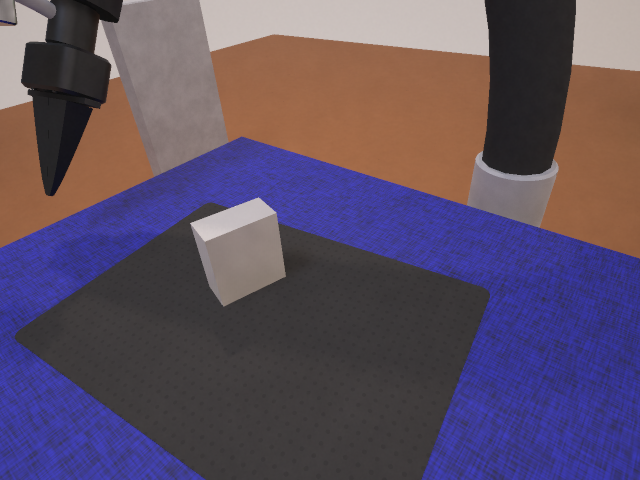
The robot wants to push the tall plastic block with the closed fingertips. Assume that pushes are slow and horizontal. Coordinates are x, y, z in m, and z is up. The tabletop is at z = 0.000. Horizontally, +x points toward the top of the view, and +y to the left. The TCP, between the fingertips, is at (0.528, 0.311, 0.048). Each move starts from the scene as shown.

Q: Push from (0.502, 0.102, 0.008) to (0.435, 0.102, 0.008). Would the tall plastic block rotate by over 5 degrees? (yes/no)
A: yes

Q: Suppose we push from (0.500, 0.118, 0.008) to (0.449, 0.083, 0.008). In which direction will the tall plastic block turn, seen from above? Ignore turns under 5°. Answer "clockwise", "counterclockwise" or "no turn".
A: clockwise

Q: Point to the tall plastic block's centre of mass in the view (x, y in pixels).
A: (241, 251)

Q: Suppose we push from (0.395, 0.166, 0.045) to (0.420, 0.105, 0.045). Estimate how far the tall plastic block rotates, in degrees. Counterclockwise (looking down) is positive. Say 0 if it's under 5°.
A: 31

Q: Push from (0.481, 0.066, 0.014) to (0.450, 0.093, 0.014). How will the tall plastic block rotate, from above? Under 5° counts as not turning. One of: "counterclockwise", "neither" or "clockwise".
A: neither

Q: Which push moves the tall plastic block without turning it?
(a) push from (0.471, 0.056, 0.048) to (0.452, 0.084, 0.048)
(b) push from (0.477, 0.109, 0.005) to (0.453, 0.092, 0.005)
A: (a)
